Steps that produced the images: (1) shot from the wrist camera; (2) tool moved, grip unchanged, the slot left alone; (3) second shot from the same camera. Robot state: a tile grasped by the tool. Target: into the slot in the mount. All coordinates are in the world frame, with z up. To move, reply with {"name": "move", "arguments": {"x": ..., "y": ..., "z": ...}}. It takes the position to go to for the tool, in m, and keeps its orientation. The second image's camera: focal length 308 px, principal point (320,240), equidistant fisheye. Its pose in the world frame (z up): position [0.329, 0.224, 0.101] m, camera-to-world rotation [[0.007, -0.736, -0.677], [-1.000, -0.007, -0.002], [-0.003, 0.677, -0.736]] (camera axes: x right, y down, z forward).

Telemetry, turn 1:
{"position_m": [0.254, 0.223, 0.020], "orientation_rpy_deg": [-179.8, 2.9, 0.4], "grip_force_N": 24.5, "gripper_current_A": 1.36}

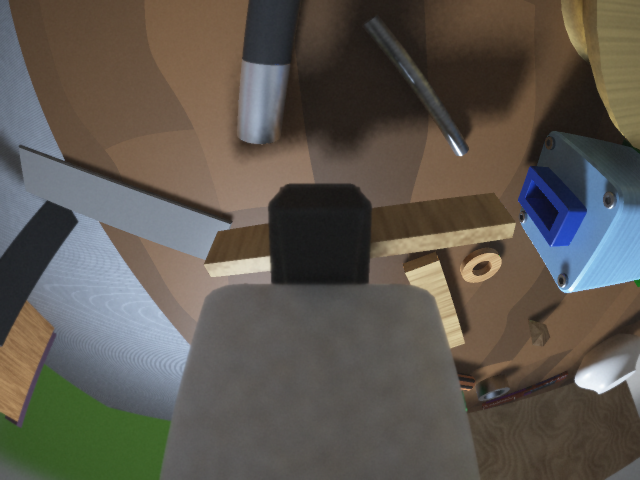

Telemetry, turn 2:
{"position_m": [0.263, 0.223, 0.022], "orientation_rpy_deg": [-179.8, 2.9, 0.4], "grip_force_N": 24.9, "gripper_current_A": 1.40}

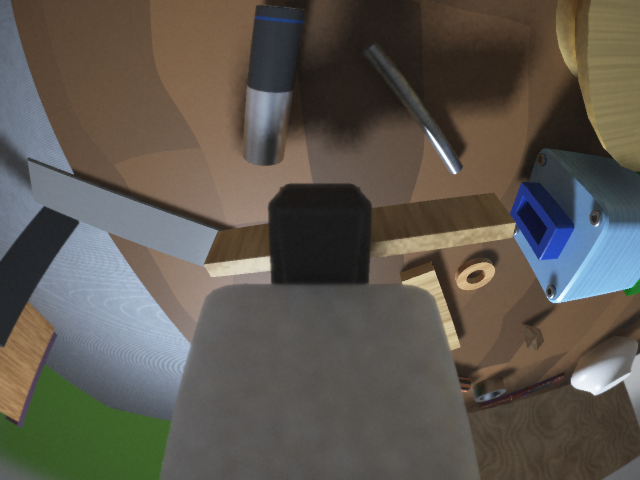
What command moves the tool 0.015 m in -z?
{"name": "move", "arguments": {"x": 0.263, "y": 0.223, "z": 0.007}}
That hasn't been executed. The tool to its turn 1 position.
{"name": "move", "arguments": {"x": 0.254, "y": 0.223, "z": 0.020}}
